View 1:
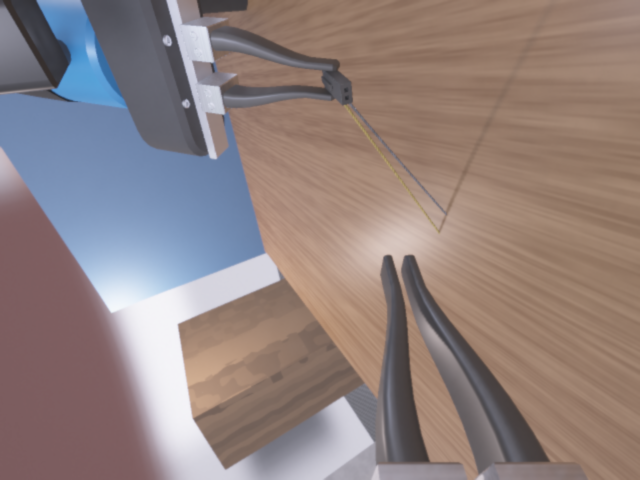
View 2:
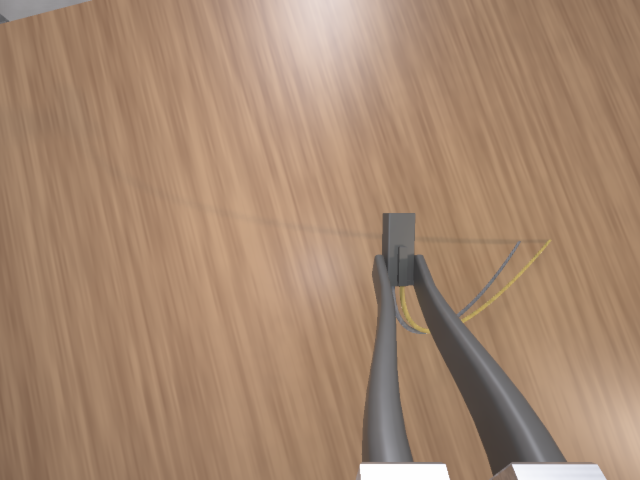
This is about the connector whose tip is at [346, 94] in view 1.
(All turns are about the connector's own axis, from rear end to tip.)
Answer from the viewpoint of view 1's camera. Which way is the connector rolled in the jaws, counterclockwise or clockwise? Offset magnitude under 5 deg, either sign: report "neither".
counterclockwise
